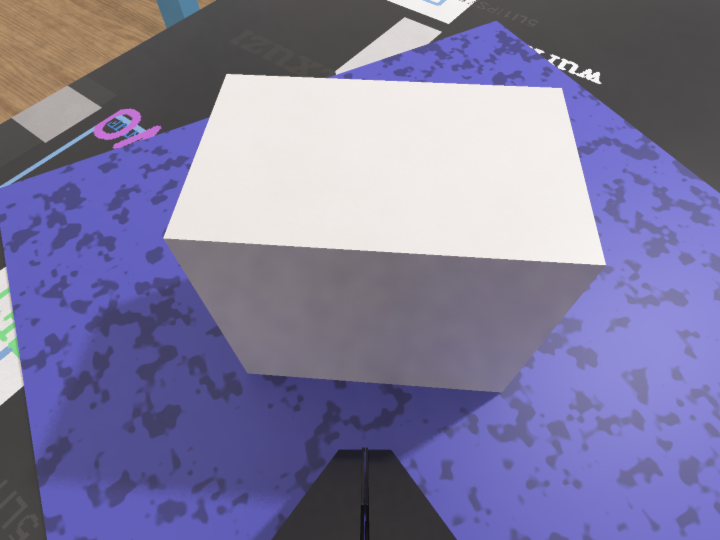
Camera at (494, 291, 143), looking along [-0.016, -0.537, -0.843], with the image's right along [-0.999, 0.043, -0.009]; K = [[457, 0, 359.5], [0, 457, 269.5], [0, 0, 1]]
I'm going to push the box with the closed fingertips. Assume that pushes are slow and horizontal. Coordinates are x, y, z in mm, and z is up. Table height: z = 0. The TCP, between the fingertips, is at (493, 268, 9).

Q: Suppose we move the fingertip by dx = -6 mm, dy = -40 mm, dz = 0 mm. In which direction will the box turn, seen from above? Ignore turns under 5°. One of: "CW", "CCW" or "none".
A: none

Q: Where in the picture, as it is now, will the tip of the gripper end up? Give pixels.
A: (378, 329)

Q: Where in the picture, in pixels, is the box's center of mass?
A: (380, 252)

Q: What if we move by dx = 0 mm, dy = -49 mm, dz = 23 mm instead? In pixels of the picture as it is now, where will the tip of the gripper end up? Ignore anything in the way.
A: (356, 267)

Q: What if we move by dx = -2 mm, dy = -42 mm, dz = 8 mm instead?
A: (366, 310)

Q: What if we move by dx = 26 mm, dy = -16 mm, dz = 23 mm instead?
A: (260, 379)
